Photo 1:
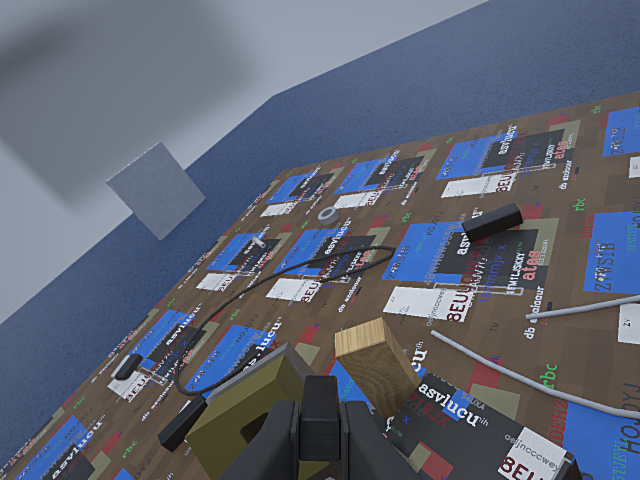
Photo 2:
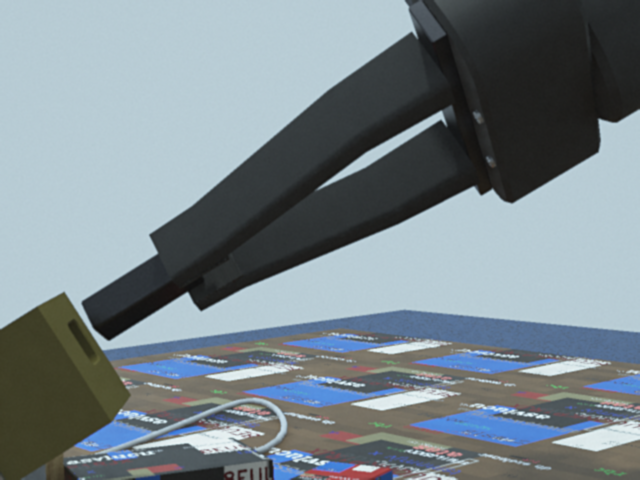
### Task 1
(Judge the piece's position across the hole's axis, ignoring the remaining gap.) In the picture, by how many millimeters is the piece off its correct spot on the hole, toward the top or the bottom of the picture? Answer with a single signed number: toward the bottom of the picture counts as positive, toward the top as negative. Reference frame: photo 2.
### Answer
-4.2 mm

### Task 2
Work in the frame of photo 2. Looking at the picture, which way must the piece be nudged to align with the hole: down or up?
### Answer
Down

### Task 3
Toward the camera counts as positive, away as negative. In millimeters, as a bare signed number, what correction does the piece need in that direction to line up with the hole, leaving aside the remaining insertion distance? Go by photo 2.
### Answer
33.3

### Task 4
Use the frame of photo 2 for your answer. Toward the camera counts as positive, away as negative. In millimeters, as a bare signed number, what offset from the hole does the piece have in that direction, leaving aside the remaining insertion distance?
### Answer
-33.3

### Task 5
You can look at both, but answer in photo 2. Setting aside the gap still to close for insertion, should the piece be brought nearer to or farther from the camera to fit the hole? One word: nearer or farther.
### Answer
nearer
